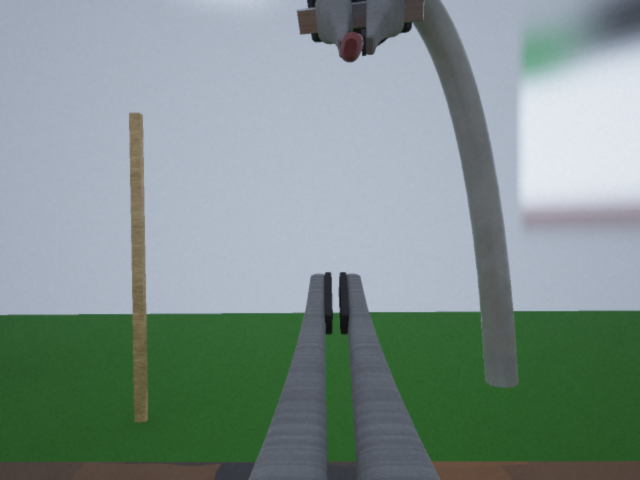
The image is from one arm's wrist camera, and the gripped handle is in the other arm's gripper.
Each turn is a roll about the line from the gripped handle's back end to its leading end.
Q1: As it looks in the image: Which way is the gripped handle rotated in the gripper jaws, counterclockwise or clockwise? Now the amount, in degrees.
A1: clockwise, 16°
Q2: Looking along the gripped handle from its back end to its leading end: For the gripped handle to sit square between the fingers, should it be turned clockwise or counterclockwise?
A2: clockwise
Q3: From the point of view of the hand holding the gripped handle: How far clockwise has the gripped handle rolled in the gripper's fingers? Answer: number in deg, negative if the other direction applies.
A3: -16
